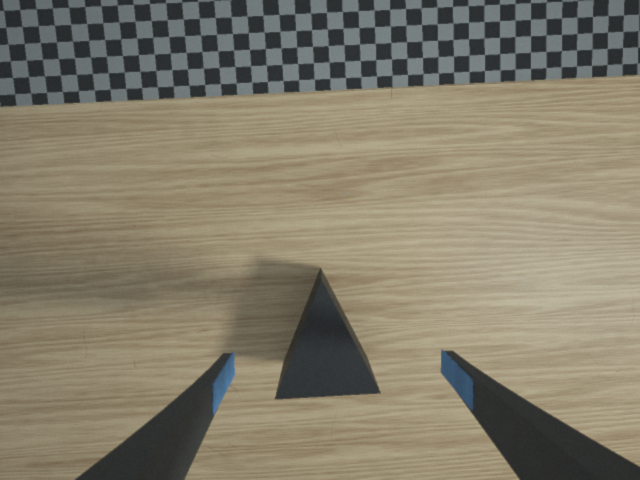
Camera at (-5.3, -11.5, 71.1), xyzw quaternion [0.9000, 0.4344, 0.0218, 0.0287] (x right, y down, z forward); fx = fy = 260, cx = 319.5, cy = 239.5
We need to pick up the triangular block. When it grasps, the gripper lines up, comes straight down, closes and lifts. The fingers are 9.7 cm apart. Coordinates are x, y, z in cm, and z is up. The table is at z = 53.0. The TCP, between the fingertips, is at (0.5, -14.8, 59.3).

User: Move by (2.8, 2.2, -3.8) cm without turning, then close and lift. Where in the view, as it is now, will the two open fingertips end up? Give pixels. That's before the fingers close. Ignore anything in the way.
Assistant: (310, 342) and (466, 341)

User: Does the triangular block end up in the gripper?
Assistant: No.

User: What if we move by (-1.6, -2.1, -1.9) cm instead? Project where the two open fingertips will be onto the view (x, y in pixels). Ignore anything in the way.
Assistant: (196, 345) and (375, 343)

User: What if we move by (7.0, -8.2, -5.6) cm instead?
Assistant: (233, 465) and (369, 462)

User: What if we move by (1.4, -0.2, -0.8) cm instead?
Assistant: (254, 377) and (445, 374)

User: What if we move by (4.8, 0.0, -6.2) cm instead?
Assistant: (304, 366) and (438, 364)

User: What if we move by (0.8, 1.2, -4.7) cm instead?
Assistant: (279, 322) and (428, 320)
